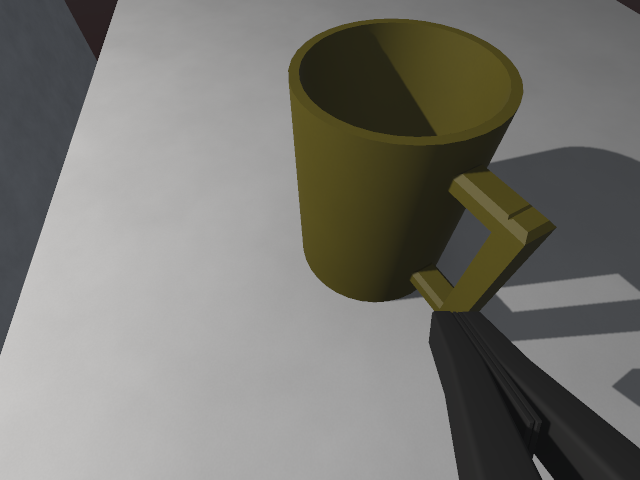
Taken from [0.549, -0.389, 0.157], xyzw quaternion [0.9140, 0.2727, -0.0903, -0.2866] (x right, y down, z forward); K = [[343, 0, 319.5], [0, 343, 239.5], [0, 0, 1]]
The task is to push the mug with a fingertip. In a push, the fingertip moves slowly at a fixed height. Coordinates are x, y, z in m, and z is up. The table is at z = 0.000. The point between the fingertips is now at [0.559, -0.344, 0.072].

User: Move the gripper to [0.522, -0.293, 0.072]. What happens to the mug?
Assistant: It slides along with almost no turn.

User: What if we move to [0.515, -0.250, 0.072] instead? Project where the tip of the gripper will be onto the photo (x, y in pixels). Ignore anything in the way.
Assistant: [433, 94]

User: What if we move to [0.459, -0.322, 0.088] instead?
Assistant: [208, 102]

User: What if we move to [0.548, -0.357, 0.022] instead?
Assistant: [369, 391]

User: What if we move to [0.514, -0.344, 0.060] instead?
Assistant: [308, 268]
